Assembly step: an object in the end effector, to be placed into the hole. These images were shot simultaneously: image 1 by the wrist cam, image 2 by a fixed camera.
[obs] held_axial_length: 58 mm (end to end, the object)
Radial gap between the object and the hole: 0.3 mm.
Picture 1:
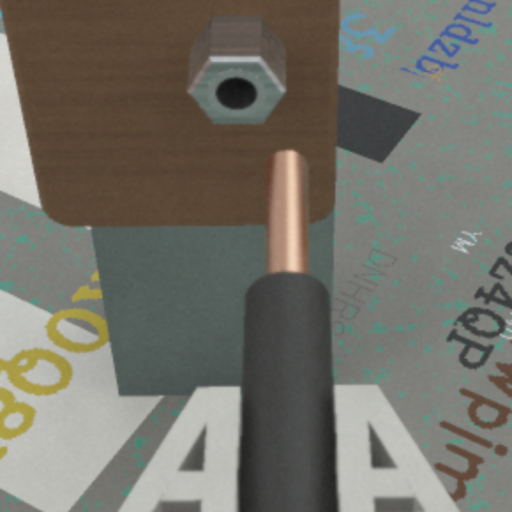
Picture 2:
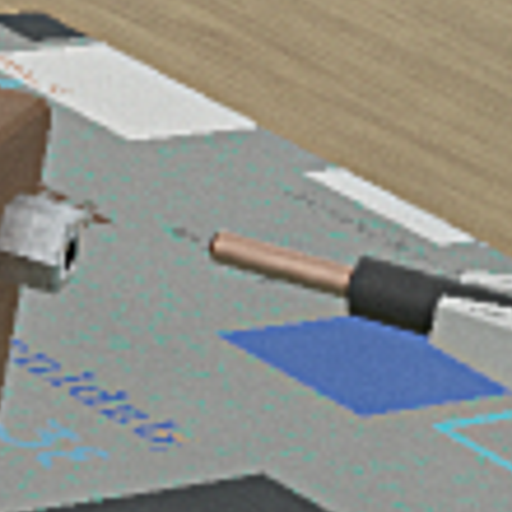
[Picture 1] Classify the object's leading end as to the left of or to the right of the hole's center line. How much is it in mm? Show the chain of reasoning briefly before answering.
Tip at (286, 161), hole at (236, 93)
Gap along the axis ≈ 15.7 mm
Pushed straight in, it lands at (286, 64)
Its miss has a component of 49.4 px right
Scale that way ≈ 9.33 px/mm
Offset = 49.4 / 9.33 = 5.3 mm
=> 5.3 mm right

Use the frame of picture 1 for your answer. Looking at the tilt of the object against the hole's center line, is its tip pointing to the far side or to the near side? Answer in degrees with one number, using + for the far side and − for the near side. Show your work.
Tip at (286, 161)
30 mm back along its center line: (287, 413)
If it were straight, that would be at (287, 413)
The difference has a component of 0.0 px to the far side
At about 7.73 px/mm, that's 0.0 / 7.73 = 0.0 mm
Its rear end leans asin(0.0 / 30) = 0° that way
=> 0

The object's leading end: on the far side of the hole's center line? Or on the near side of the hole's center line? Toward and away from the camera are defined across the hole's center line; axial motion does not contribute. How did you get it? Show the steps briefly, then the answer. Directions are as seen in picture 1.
Picture 1: tip at (286, 161), hole at (236, 93)
Picture 2: tip at (213, 244), hole at (70, 253)
Let g be the gap along the axis, d the offset away from picture 1's camera, and s the offset to the right in picture 1
s ≈ 5.3 mm
In picture 1 it looks 6.4 mm out along the axis: 0.62 g + 0.78 d - 0.03 s = 6.4
In picture 2 it looks 16.2 mm out along the axis: 0.97 g + 0.07 d + 0.23 s = 16.2
Solving: g = 15.7 mm, d = -4.1 mm
=> near side
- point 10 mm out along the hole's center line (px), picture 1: (233, 154)
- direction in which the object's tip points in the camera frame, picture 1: [-0.03, -0.68, 0.73]
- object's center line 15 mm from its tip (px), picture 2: (332, 278)
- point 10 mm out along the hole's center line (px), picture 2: (148, 275)
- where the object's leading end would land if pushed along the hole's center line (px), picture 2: (90, 210)
